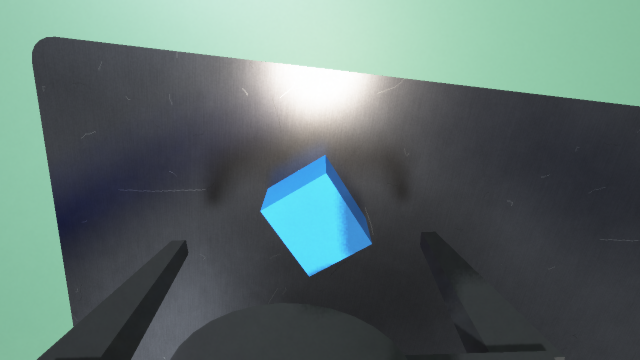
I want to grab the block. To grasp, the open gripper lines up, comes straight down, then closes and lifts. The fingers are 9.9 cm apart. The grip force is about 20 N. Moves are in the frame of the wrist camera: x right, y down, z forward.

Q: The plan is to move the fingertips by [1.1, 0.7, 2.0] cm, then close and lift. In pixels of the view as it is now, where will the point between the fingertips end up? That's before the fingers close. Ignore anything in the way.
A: [328, 251]

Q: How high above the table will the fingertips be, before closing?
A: 0.8 cm

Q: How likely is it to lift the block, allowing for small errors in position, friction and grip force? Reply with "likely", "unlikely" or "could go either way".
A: unlikely

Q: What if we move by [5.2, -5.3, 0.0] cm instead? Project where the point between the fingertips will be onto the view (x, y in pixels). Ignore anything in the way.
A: [427, 117]

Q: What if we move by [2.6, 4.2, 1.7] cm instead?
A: [359, 326]
